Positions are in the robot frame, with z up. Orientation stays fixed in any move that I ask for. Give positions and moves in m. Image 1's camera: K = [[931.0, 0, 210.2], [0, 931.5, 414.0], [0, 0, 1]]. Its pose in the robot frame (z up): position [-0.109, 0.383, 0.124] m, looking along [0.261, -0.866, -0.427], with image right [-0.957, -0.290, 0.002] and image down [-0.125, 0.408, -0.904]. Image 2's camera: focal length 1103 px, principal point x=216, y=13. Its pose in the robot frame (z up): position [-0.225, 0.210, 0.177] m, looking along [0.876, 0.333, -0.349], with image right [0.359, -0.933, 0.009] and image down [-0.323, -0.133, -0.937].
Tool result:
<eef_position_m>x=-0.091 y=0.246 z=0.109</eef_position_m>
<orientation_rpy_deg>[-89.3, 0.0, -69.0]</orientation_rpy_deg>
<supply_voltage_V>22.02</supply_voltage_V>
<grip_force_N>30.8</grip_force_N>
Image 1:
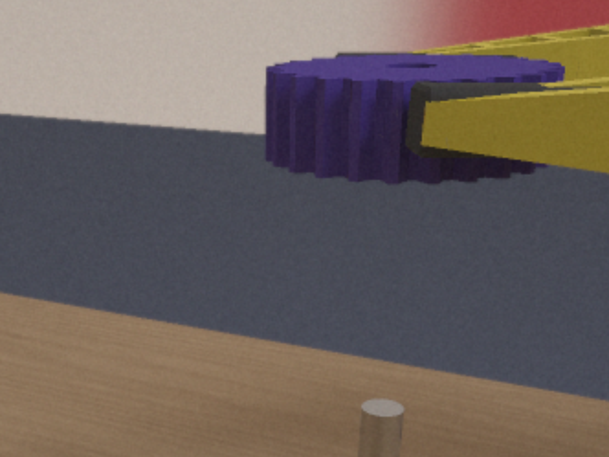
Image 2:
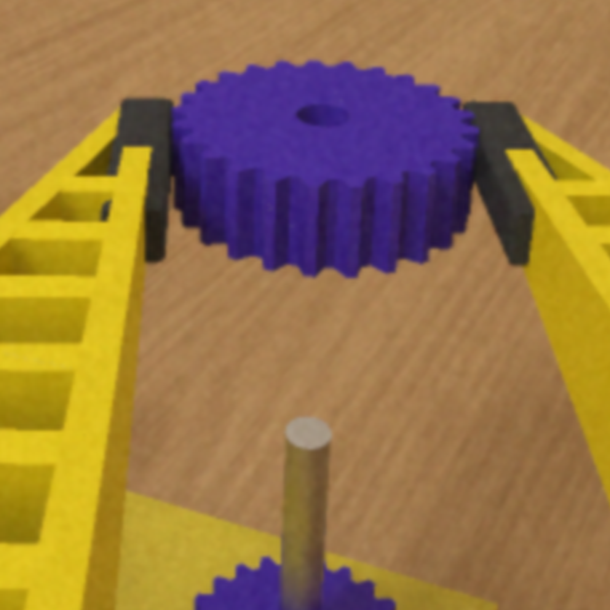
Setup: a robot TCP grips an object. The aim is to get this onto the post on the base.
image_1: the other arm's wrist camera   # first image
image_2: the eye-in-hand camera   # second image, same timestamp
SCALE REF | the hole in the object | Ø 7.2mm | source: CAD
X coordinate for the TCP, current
-0.091 m

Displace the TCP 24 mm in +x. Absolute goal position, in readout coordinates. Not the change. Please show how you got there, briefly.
Now at x=-0.091 y=0.246 z=0.109
Move by x=0.024 y=0.000 z=0.000
x: -0.091 + 0.024 = -0.067
y: 0.246 + 0.000 = 0.246
z: 0.109 + 0.000 = 0.109
Final answer: x=-0.067 y=0.246 z=0.109

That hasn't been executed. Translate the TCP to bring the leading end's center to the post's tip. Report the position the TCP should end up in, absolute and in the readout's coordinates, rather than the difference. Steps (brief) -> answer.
Now at x=-0.091 y=0.246 z=0.109
Move by x=0.000 y=0.000 z=-0.040
x: -0.091 + 0.000 = -0.091
y: 0.246 + 0.000 = 0.246
z: 0.109 - 0.040 = 0.069
Final answer: x=-0.091 y=0.246 z=0.069
